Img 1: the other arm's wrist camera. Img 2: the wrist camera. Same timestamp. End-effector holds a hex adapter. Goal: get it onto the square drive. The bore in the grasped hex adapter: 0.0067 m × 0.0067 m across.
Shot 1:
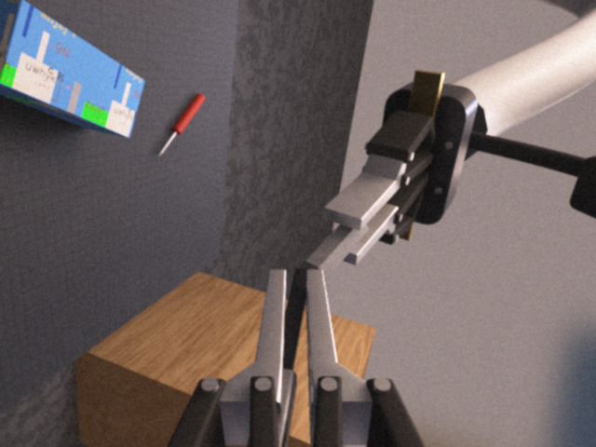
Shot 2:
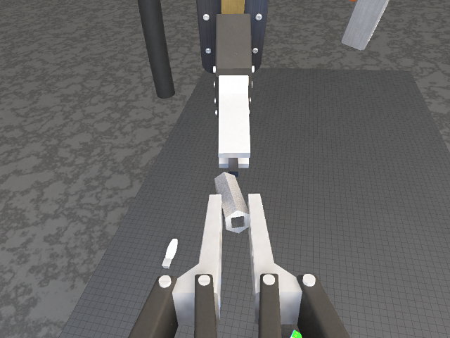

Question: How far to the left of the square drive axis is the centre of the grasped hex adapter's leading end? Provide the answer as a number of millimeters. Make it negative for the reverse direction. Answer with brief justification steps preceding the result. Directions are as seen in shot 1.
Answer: Leading end at x=312, y=274, square drive at x=302, y=274
Gap along the axis ≈ 8.0 mm
Pushed straight on, it lands at x=310, y=284
Its miss has a component of 9.7 px right
Scale that way ≈ 2.27 px/mm
Offset = 9.7 / 2.27 = 4.3 mm
=> -4.3
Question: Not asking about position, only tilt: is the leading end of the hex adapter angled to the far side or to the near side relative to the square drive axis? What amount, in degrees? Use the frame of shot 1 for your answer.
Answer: 14 deg to the far side
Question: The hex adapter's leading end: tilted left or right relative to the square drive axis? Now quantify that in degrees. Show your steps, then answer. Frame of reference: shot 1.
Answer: Leading end at x=312, y=274
30 mm back along its center line: x=345, y=237
If it were straight, that would be at x=317, y=239
The difference has a component of 25.7 px right
At about 1.96 px/mm, that's 25.7 / 1.96 = 13.1 mm
Its tail end leans asin(13.1 / 30) = 26° that way, so its leading end points left
=> 26 deg left
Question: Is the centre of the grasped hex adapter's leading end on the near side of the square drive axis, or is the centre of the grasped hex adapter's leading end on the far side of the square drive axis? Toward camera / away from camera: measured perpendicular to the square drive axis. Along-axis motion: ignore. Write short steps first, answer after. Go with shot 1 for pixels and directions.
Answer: Shot 1: leading end at x=312, y=274, square drive at x=302, y=274
Shot 2: leading end at x=224, y=181, square drive at x=233, y=174
Let g be the gap along the axis, d the offset away from shot 1's camera, and s the offset to the right in shot 1
s ≈ 4.3 mm
In shot 1 it looks 1.0 mm out along the axis: 0.61 g - 0.79 d + 0.01 s = 1.0
In shot 2 it looks 4.6 mm out along the axis: 0.83 g + 0.06 d - 0.55 s = 4.6
Solving: g = 8.0 mm, d = 5.0 mm
=> far side
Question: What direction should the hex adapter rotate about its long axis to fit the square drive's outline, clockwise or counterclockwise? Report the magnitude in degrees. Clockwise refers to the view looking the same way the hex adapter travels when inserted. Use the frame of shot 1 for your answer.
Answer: 2 deg clockwise
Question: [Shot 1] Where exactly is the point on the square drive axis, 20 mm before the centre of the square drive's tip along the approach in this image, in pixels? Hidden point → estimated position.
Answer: x=307, y=248
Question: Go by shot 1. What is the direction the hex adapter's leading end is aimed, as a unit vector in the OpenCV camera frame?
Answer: [-0.58, 0.55, -0.61]
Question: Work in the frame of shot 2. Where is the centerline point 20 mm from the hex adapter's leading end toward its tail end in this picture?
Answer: x=230, y=199
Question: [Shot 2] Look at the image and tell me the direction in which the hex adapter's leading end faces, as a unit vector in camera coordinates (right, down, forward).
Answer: [-0.15, -0.46, 0.87]
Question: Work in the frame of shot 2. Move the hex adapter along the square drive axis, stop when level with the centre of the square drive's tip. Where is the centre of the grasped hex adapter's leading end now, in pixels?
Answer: x=224, y=171
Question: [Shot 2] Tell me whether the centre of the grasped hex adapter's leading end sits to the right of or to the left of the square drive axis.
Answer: left
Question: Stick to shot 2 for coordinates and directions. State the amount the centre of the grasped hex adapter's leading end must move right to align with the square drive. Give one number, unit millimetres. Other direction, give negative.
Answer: +5.5
